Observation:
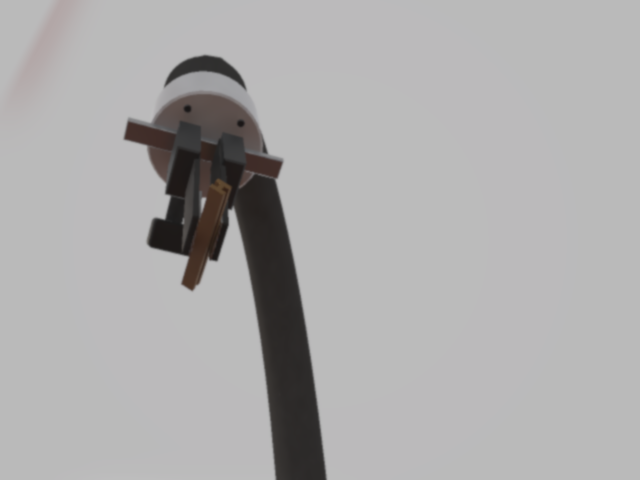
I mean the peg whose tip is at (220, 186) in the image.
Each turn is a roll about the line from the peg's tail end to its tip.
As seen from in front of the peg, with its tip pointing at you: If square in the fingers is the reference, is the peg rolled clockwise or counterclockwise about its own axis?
Clockwise
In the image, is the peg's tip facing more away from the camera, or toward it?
Toward
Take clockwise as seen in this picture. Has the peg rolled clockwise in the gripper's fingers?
Yes
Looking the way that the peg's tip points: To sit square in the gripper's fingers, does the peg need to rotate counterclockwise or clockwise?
Clockwise
